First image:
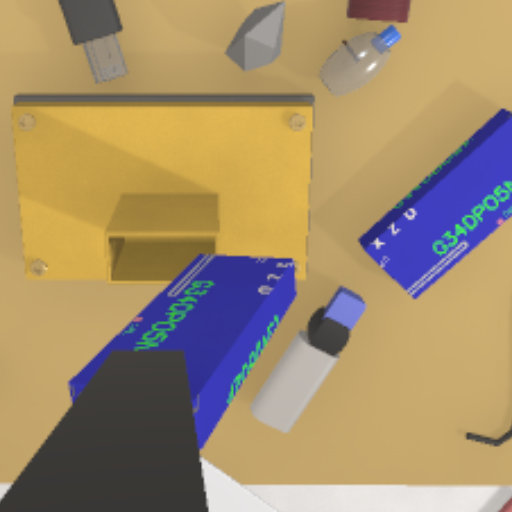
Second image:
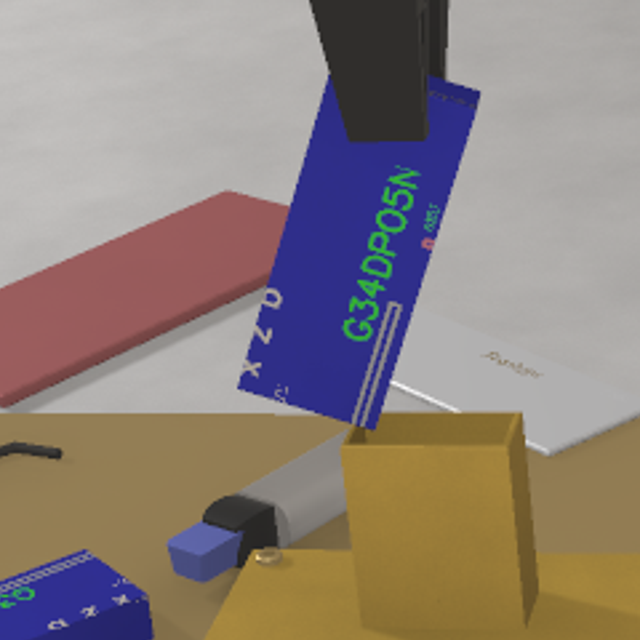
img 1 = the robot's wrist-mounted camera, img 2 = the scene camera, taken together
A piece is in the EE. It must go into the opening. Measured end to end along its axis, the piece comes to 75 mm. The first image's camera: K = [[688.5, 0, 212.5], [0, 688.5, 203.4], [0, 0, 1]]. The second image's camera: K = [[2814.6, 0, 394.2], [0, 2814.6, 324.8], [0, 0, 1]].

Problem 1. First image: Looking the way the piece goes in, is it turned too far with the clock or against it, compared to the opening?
Against it
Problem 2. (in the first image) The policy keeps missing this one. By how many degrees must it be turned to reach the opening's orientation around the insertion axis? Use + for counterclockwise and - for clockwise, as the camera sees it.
-6°
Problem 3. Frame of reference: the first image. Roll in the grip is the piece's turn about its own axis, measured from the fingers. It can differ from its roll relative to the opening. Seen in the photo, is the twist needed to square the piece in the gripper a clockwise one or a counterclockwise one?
It's a clockwise twist.
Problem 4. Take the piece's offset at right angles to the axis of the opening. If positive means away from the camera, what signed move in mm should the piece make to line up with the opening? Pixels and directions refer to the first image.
-1.8 mm
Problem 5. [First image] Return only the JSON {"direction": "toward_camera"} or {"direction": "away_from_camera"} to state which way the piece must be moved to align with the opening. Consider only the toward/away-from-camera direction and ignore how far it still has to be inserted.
{"direction": "toward_camera"}
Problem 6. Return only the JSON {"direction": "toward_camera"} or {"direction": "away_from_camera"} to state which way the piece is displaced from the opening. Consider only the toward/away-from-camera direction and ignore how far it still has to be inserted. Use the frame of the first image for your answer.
{"direction": "away_from_camera"}
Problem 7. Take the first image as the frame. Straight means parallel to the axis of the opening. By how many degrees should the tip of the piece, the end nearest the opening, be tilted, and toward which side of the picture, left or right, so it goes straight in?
22° to the left
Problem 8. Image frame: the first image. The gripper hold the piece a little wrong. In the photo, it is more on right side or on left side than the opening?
Right side
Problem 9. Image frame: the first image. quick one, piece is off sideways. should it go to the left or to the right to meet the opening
to the left
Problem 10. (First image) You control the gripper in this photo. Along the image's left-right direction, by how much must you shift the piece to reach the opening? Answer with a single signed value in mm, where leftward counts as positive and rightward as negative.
+26.5 mm
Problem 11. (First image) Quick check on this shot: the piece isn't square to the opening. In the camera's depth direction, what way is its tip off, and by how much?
Toward the camera, 3°
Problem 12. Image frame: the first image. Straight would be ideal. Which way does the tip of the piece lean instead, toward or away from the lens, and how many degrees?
Toward the lens, 3°
